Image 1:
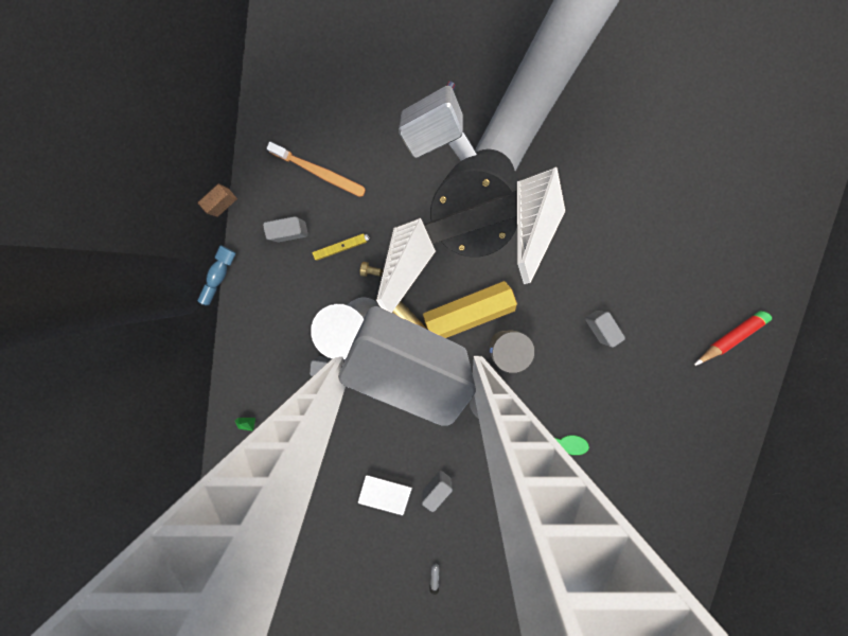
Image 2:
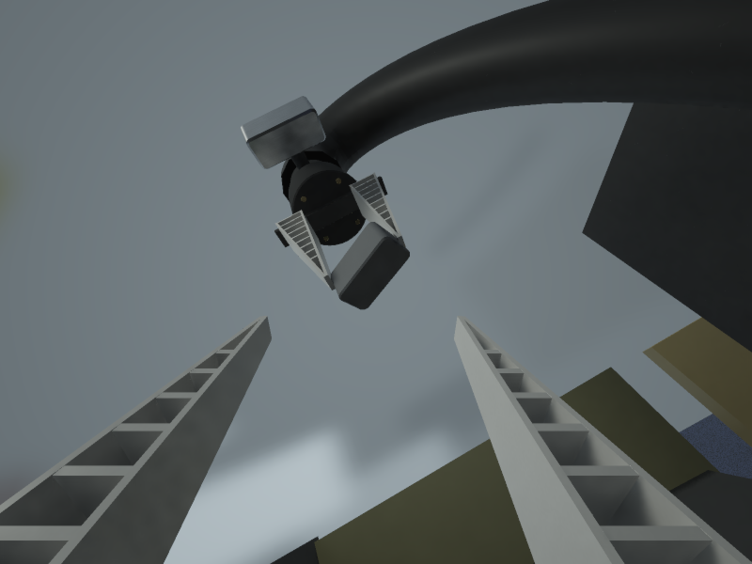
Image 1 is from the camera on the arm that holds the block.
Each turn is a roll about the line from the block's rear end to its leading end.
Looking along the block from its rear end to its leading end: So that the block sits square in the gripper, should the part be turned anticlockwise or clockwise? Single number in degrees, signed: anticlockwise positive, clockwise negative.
28
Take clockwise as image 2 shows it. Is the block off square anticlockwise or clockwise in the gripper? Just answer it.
Anticlockwise
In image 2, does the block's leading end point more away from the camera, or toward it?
Toward
